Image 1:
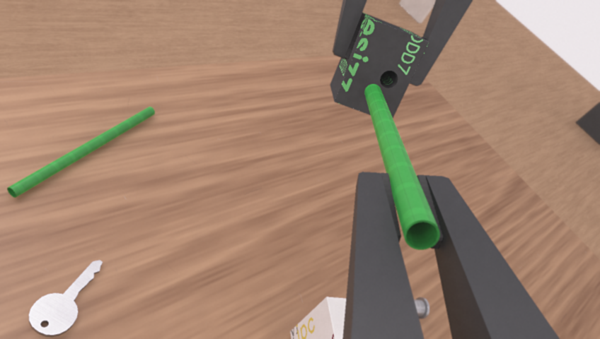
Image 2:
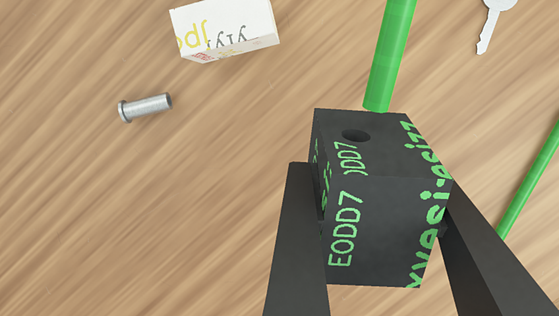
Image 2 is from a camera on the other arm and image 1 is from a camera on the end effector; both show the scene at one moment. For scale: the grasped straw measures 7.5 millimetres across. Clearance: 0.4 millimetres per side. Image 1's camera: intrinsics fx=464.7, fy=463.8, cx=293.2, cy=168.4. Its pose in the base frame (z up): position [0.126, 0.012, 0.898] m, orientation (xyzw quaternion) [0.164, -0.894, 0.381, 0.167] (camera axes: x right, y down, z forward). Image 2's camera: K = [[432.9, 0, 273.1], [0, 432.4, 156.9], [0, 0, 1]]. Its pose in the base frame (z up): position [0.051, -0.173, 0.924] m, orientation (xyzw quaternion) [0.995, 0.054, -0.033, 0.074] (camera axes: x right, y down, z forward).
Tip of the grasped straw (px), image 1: (372, 92)
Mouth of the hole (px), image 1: (389, 79)
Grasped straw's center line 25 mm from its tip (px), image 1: (377, 107)
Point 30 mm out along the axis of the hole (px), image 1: (401, 95)
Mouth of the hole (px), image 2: (355, 135)
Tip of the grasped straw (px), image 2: (374, 107)
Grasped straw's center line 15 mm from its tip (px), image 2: (387, 57)
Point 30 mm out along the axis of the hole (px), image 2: (375, 27)
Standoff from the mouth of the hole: 5.9 mm
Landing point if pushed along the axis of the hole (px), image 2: (371, 126)
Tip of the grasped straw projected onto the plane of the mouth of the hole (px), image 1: (371, 89)
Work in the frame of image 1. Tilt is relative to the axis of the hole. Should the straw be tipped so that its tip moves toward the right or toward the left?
Its tip should move toward the left.
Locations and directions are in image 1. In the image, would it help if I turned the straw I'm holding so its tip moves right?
No
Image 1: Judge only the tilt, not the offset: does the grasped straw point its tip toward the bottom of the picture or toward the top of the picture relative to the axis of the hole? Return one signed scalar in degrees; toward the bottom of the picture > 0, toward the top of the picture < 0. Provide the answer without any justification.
0
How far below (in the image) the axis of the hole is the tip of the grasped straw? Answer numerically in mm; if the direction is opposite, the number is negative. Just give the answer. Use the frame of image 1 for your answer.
+4.6
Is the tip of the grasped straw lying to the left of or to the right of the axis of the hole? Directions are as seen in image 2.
Right
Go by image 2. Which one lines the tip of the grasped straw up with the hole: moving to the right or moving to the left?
Left
